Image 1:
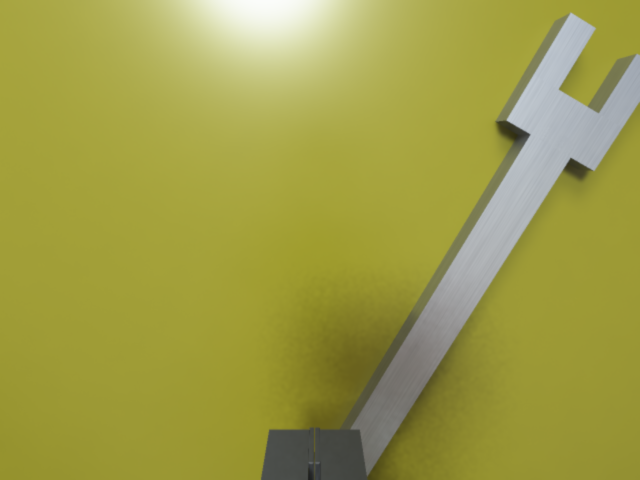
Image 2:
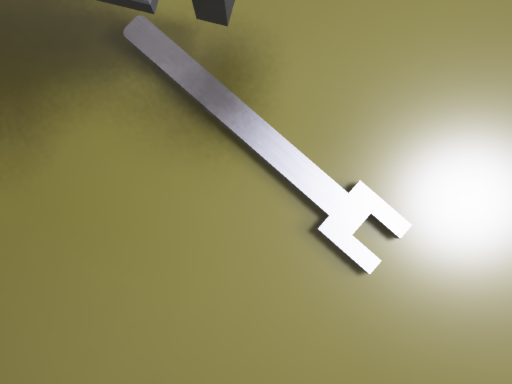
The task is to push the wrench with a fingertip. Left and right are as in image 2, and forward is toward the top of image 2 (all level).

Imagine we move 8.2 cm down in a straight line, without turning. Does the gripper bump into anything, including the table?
Yes.
